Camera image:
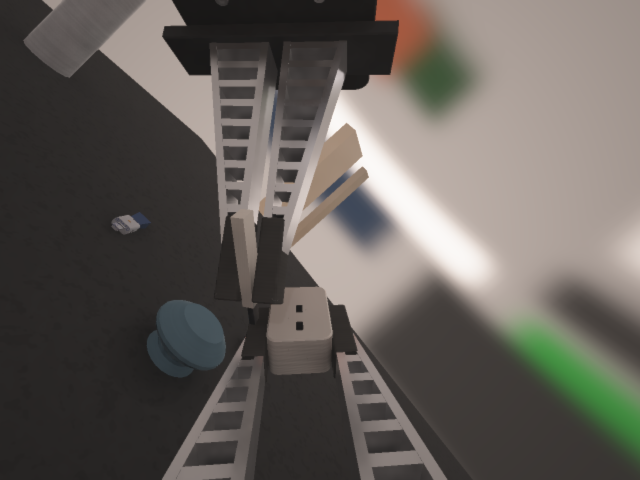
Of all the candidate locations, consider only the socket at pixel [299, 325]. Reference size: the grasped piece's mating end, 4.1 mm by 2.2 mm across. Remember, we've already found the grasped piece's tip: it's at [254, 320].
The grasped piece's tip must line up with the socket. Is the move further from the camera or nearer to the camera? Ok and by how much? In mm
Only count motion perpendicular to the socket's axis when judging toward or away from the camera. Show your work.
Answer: Tip at [254, 320], socket at [299, 325]
Gap along the axis ≈ 0.8 mm
Pushed straight in, it lands at [254, 322]
Its miss has a component of 8.4 px further from the camera
Scale that way ≈ 1.93 px/mm
Offset = 8.4 / 1.93 = 4.4 mm
=> Nearer, 4.4 mm

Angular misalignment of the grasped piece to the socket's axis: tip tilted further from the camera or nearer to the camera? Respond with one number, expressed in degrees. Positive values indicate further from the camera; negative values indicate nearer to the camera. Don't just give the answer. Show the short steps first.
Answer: Tip at [254, 320]
30 mm back along its center line: [246, 247]
If it were straight, that would be at [246, 245]
The difference has a component of 2.0 px nearer to the camera
At about 1.45 px/mm, that's 2.0 / 1.45 = 1.4 mm
Its back end leans asin(1.4 / 30) = 3° that way, so its tip points further from the camera
=> 3

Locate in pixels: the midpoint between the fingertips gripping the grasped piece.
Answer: [249, 301]

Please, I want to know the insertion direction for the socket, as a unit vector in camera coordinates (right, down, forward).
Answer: [-0.01, 0.91, 0.42]

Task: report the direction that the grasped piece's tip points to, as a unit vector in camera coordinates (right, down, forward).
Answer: [-0.01, 0.89, 0.46]
